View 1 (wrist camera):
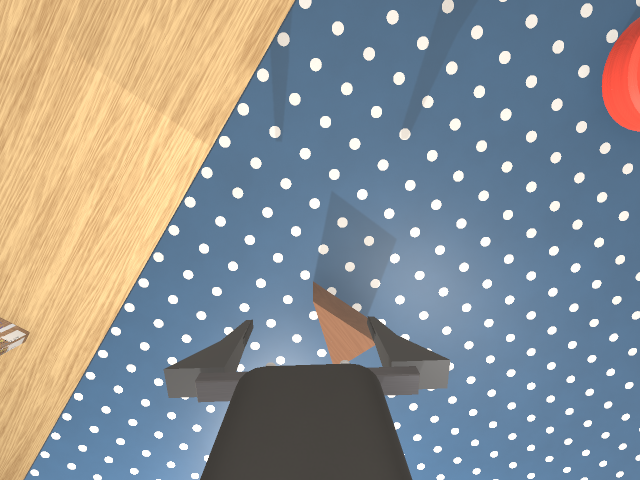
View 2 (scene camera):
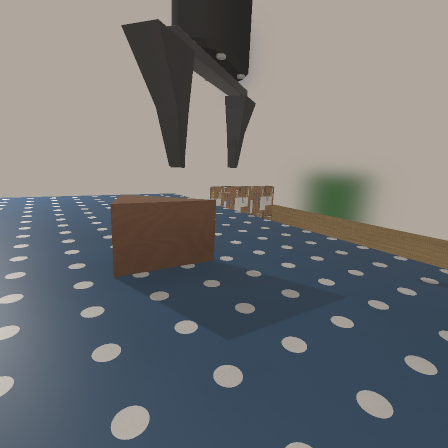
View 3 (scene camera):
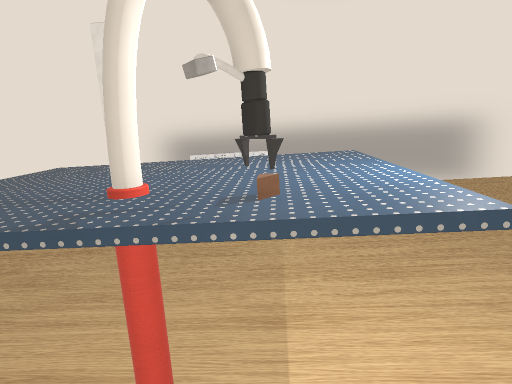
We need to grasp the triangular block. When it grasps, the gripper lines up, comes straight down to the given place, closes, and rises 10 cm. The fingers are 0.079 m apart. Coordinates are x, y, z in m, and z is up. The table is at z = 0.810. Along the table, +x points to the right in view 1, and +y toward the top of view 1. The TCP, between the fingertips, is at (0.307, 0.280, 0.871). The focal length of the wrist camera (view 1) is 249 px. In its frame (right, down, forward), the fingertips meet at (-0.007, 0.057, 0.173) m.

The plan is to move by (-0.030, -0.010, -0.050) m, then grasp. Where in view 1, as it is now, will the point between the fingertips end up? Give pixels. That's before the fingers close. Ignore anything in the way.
(277, 302)

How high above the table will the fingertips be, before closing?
0.011 m

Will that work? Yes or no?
No

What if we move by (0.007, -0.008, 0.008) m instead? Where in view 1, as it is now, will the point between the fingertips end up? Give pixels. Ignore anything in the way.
(320, 338)

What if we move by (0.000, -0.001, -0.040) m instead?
(311, 296)

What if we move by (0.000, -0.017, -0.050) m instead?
(311, 309)

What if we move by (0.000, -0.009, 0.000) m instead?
(310, 333)
